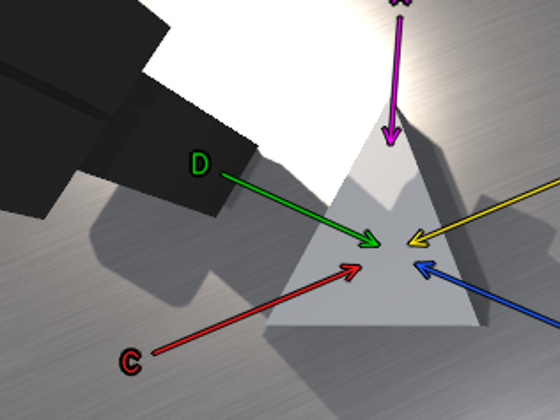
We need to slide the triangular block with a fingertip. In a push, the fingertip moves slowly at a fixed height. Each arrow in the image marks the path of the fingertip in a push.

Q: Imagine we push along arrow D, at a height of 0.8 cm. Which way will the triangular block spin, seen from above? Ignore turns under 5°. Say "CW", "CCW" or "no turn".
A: no turn
